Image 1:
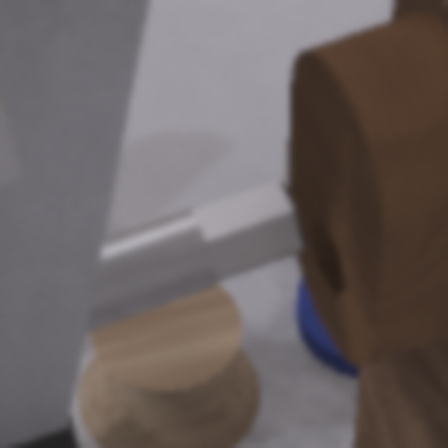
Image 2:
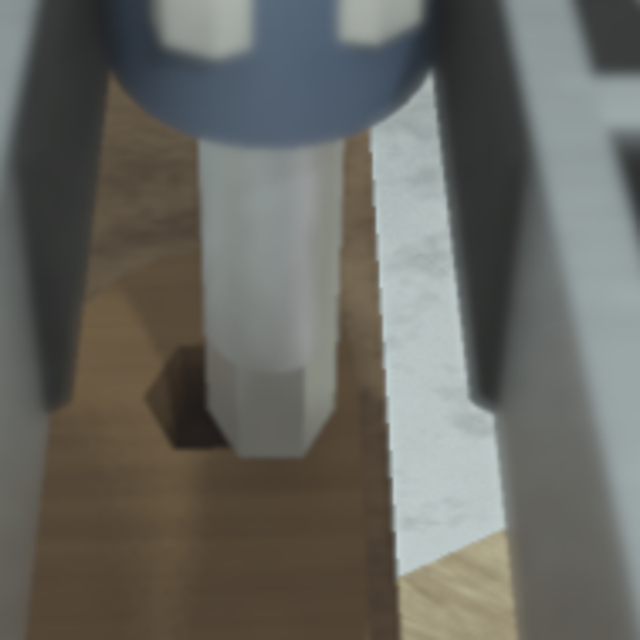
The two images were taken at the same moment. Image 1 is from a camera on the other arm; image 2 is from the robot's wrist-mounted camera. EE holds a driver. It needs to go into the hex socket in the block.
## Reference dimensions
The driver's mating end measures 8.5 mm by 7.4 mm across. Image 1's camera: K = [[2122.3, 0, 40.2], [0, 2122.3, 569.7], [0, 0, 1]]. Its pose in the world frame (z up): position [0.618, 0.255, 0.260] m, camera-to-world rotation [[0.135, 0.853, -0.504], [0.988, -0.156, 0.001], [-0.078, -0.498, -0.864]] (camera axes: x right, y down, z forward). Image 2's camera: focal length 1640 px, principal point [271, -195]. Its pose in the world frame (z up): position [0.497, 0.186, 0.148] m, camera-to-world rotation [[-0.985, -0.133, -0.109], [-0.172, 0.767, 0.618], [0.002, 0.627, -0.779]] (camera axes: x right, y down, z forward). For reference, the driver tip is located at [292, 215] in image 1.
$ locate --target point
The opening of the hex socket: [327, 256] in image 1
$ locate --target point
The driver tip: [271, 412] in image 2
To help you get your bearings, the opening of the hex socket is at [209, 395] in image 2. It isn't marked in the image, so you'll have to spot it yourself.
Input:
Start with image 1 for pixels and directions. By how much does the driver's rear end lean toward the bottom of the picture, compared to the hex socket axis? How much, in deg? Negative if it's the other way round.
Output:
0

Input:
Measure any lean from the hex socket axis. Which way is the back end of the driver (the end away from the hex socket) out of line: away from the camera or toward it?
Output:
Away from the camera

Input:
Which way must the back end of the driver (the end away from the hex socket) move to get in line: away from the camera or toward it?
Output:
Toward it
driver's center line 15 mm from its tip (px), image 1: [156, 264]
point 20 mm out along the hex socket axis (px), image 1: [148, 319]
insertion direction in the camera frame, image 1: [0.93, -0.34, 0.11]
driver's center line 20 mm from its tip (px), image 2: [271, 211]
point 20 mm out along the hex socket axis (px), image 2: [186, 218]
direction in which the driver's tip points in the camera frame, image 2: [0.00, 0.82, 0.57]
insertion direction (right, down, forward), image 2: [0.05, 0.78, 0.63]
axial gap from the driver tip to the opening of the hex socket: 2.1 mm
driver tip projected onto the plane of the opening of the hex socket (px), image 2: [272, 428]
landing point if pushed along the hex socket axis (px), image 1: [310, 209]

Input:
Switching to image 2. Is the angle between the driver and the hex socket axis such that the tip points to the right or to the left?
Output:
left

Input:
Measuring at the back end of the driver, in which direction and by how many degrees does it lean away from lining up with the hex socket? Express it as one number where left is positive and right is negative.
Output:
-3°
